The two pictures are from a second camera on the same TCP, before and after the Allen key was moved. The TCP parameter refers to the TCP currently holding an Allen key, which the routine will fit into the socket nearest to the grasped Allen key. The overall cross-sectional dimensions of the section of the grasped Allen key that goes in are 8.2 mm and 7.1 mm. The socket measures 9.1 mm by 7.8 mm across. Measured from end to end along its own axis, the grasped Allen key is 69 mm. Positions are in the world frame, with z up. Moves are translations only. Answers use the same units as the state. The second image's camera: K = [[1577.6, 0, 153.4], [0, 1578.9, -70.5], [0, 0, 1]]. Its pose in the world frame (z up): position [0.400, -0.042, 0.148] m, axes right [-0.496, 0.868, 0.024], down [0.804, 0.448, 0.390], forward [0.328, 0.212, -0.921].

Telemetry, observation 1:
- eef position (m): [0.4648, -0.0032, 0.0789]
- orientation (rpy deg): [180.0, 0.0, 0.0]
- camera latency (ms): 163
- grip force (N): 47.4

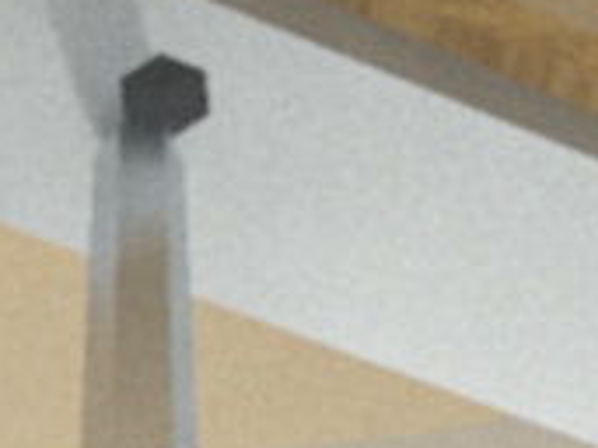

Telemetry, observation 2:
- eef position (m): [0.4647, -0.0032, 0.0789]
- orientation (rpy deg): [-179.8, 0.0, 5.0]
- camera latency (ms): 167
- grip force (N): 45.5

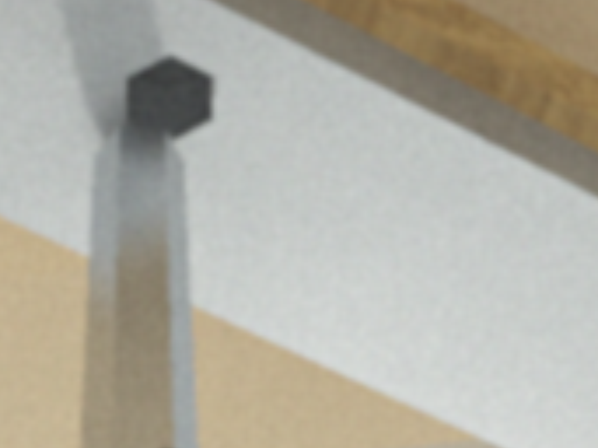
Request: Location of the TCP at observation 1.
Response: [0.4648, -0.0032, 0.0789]
